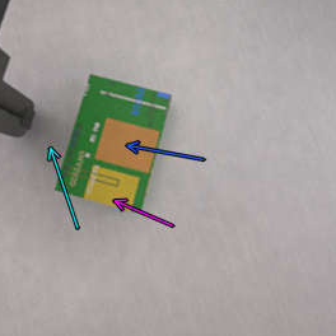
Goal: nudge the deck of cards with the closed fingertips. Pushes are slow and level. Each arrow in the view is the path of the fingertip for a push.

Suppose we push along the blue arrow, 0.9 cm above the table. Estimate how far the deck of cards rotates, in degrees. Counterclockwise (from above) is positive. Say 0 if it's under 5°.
0
